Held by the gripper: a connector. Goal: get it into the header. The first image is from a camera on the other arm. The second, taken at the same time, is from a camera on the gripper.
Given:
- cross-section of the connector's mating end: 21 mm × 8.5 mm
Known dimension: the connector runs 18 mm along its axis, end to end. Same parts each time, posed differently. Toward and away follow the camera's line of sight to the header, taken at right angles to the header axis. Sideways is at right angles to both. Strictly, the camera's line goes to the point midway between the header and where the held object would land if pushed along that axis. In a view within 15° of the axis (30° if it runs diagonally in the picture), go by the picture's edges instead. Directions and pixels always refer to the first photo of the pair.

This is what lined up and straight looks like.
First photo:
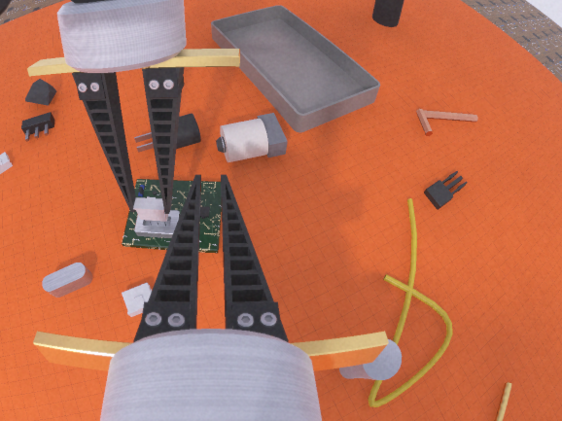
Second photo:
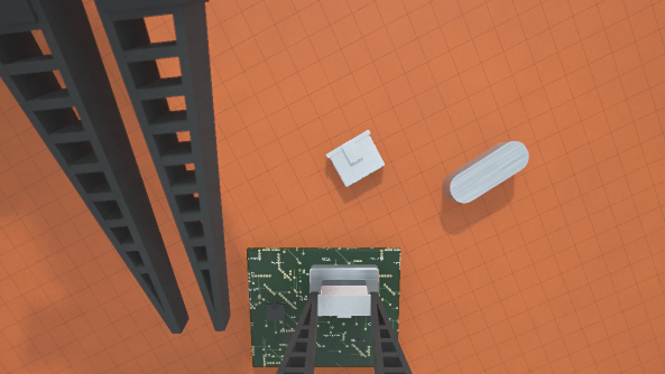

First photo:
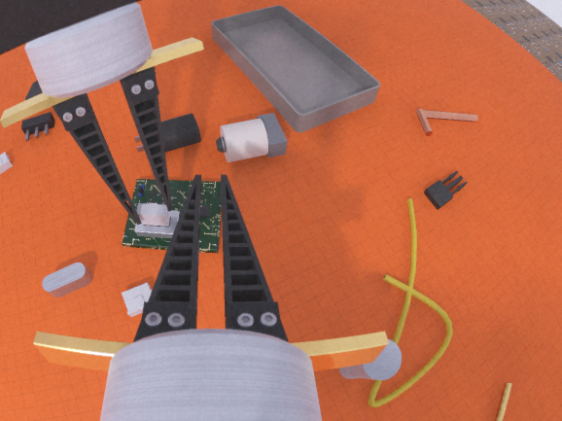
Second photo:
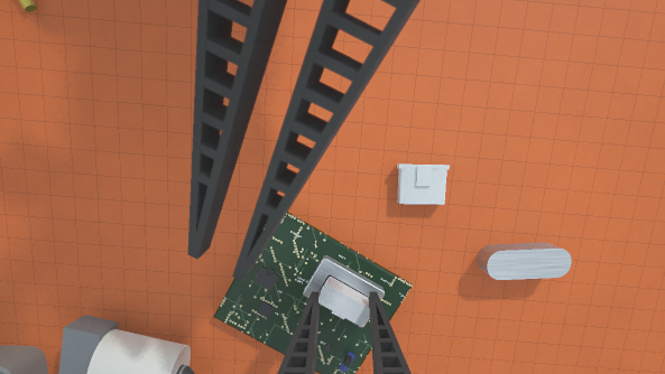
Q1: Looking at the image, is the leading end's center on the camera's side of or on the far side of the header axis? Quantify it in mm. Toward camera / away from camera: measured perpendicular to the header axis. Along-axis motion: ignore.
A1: 0 mm
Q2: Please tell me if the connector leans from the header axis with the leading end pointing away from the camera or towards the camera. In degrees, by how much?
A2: 0°
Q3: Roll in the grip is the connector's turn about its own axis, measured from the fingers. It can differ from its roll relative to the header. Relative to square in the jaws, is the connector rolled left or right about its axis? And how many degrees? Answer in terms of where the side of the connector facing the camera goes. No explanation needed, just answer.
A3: left, 30°
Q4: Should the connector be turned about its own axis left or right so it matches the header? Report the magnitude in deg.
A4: 0°
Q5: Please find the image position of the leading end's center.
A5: x=156, y=220
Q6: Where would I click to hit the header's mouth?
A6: x=156, y=220
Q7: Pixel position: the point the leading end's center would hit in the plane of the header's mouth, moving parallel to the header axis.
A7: x=156, y=220
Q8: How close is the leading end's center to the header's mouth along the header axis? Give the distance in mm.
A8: 0 mm

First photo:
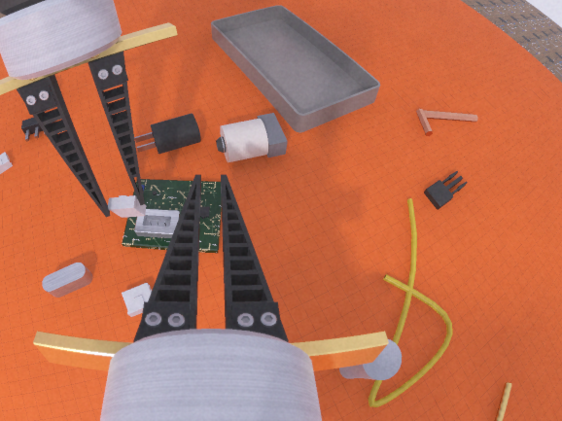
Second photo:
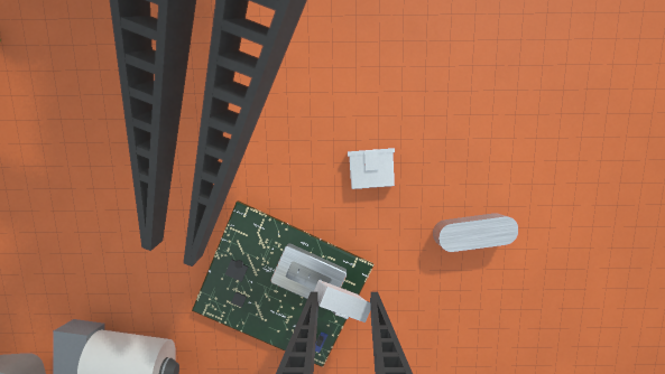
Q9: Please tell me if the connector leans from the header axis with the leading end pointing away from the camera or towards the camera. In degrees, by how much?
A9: 0°
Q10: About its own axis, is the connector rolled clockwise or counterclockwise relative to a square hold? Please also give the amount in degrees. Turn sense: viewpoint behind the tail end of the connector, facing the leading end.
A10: clockwise, 24°
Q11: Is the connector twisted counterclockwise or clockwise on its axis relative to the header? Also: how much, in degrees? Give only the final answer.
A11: counterclockwise, 1°
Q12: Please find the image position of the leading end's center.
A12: x=133, y=211
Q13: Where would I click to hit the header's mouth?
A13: x=156, y=220
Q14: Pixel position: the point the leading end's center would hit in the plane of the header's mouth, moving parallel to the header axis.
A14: x=139, y=221
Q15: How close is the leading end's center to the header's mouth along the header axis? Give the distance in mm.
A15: 16 mm

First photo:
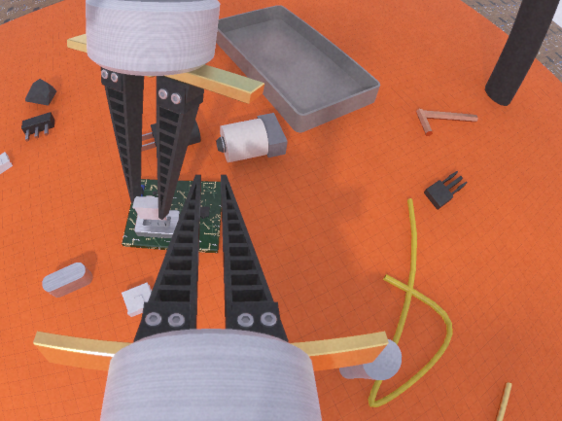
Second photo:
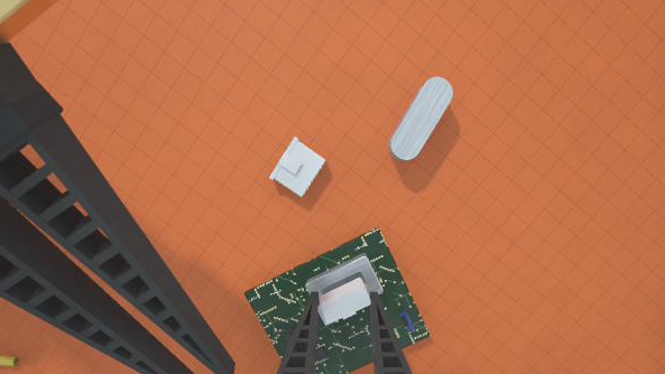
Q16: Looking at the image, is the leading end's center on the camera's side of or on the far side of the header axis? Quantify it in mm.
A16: 0 mm
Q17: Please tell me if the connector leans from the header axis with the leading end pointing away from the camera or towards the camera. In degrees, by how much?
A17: 0°
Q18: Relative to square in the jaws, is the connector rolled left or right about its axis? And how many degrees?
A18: right, 26°
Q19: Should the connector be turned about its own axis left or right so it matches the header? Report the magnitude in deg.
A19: 0°
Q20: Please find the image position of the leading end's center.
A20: x=154, y=214
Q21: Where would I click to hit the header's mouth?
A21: x=156, y=220
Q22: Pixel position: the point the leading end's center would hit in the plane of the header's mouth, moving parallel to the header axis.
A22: x=156, y=221
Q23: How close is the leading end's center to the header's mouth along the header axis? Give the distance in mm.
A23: 10 mm

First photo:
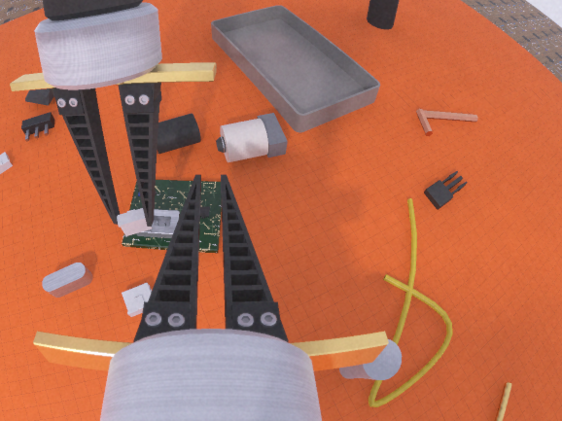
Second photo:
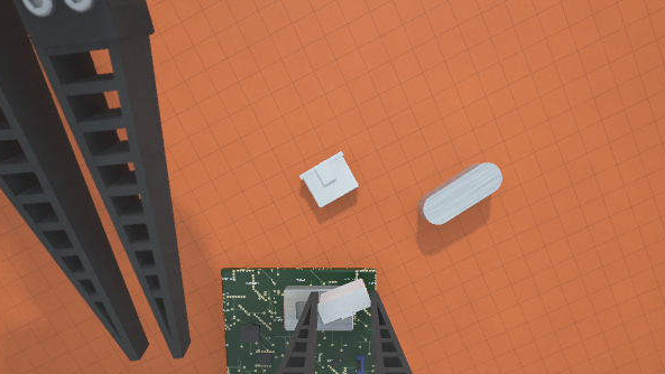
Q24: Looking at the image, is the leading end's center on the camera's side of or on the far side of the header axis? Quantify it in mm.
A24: camera's side, 1 mm
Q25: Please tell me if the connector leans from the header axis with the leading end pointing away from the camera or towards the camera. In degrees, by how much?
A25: towards, 1°
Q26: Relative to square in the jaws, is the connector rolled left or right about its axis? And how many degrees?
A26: right, 22°
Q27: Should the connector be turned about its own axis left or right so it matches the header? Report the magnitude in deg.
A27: left, 22°
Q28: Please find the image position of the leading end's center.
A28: x=138, y=228
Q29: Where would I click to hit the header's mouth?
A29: x=156, y=220
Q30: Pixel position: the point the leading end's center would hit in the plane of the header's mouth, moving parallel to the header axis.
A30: x=139, y=230
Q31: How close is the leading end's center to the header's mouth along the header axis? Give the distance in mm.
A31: 4 mm

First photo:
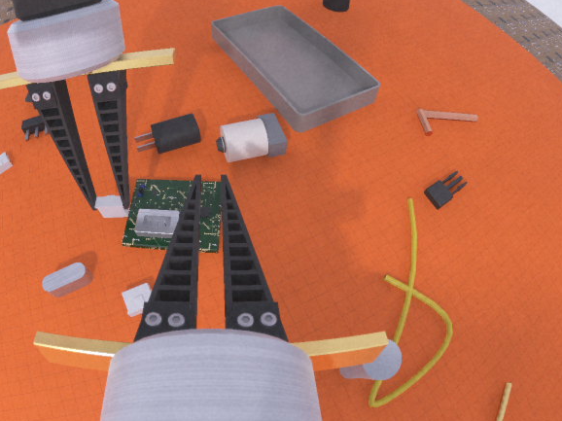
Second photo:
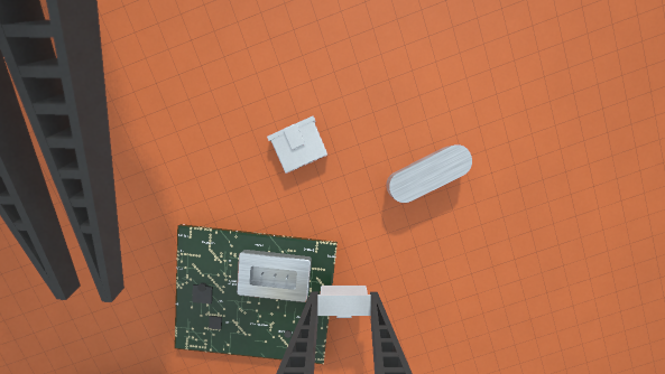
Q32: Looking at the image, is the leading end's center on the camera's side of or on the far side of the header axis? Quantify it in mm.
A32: far side, 22 mm
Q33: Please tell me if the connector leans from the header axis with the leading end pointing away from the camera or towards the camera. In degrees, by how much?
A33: towards, 1°
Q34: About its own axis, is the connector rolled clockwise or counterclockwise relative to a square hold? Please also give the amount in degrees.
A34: 0°
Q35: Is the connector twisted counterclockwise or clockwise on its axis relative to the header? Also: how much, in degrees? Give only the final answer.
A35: counterclockwise, 7°
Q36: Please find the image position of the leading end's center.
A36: x=116, y=212
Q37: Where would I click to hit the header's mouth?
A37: x=156, y=220
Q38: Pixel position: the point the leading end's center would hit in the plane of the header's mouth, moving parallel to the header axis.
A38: x=117, y=214
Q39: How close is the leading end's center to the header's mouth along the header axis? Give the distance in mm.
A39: 3 mm
